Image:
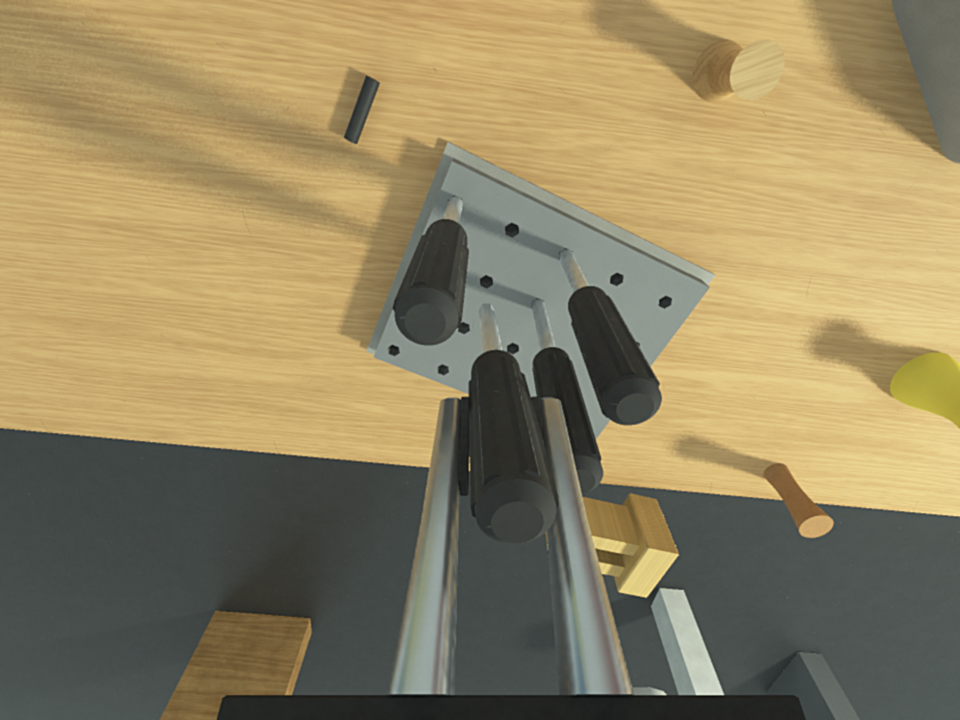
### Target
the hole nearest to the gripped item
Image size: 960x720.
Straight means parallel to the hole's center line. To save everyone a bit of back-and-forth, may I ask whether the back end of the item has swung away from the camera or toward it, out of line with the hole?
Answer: Toward
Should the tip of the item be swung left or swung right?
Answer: It should be swung right.
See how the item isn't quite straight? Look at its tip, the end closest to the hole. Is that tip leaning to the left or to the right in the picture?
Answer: Left
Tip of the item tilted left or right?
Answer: Left
